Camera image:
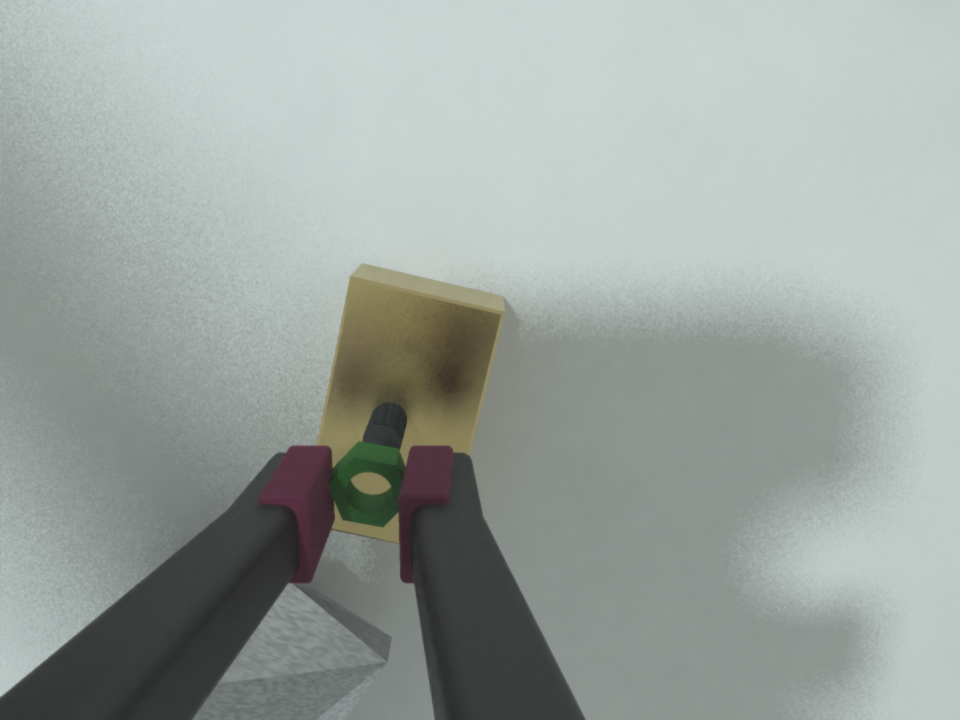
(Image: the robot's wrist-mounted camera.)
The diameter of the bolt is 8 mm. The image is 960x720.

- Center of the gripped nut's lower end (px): (372, 474)
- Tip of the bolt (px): (381, 443)
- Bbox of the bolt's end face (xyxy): [362, 425, 400, 461]
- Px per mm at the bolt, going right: 5.0
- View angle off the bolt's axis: 21 deg
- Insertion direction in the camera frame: [0.00, -0.26, 0.97]
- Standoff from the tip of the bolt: 14.6 mm
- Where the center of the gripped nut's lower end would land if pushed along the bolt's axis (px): (381, 447)
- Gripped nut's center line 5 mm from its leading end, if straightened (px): (369, 485)
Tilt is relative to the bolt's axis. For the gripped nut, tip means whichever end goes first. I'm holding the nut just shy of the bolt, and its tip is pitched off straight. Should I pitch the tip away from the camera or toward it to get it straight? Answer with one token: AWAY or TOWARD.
AWAY
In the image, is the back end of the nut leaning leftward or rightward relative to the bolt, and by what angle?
Rightward, 3°
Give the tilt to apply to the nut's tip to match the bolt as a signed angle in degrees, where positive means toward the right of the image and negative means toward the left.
+3°
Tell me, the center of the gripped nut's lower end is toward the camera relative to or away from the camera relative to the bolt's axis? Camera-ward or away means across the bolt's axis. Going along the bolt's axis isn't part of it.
Away
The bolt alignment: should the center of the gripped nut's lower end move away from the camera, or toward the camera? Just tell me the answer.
Toward
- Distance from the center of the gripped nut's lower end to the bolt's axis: 0.8 mm
